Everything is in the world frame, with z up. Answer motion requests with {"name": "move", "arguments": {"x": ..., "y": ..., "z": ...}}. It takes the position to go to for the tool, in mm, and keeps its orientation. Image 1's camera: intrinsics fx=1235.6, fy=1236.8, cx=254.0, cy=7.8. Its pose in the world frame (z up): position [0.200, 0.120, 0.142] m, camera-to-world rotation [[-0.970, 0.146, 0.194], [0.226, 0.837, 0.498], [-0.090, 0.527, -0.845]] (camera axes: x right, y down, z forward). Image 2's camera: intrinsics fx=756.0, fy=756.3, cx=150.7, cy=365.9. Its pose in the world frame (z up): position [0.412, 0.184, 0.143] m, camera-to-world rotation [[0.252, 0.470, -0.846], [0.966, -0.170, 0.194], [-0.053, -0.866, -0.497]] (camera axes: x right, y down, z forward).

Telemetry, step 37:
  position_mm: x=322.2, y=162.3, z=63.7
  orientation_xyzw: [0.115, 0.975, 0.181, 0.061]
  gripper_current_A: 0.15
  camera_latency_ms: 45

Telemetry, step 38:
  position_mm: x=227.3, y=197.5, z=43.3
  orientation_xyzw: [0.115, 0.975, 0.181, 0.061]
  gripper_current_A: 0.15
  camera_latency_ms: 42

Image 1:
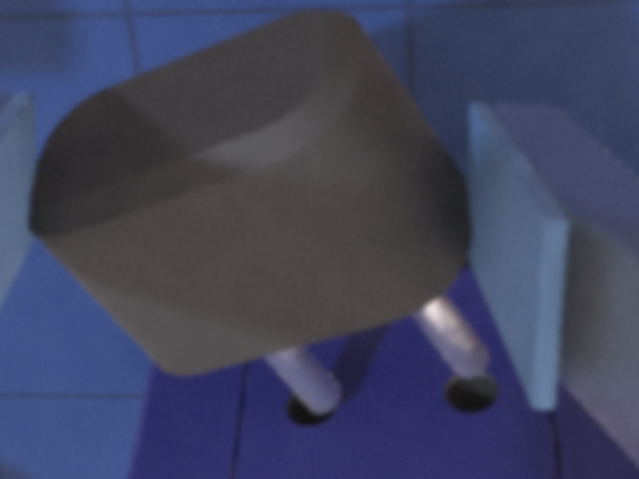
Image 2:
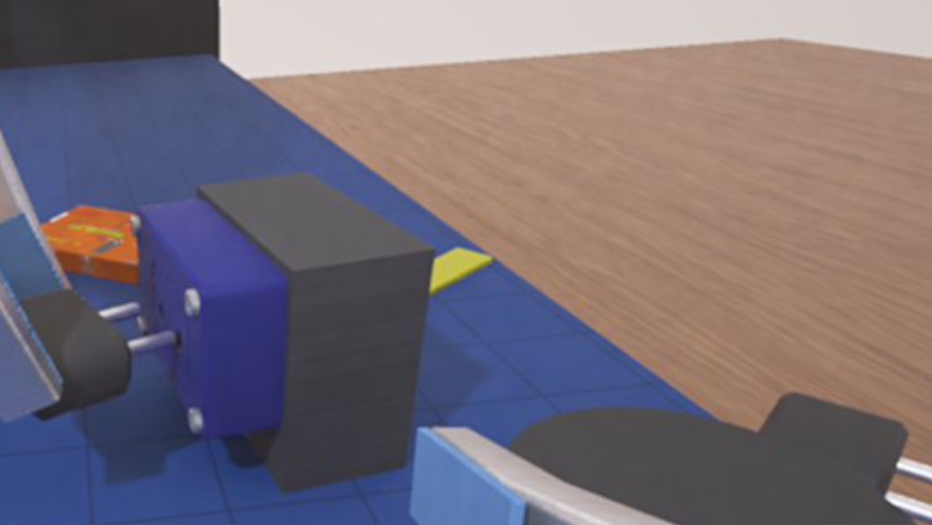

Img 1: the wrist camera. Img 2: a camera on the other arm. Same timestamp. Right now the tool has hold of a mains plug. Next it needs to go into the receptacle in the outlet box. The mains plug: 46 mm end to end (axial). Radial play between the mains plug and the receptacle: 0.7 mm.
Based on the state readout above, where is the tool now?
x=227.3, y=197.5, z=43.3

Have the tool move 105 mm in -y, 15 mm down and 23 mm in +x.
{"name": "move", "arguments": {"x": 250.3, "y": 92.5, "z": 28.3}}

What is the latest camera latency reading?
42 ms

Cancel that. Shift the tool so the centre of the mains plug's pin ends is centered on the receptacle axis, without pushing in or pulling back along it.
{"name": "move", "arguments": {"x": 228.9, "y": 197.5, "z": 41.9}}
